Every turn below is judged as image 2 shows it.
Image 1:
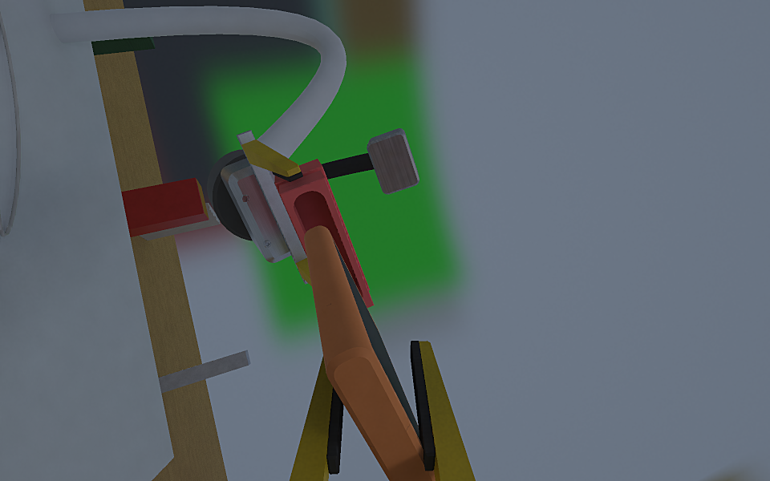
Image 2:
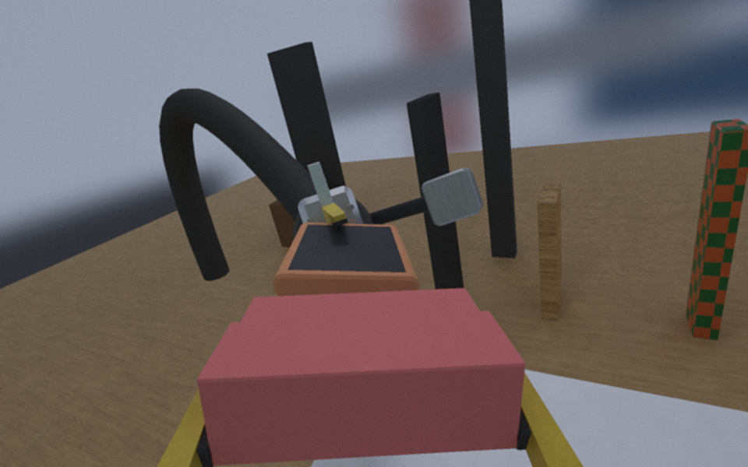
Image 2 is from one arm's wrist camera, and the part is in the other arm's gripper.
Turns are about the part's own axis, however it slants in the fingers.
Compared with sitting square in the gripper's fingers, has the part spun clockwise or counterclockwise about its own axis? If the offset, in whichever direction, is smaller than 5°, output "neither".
clockwise
